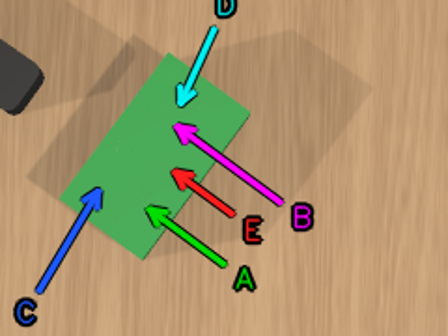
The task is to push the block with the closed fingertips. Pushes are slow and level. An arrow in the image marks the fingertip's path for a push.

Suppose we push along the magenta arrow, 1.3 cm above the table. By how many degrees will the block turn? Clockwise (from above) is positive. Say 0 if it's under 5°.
-31
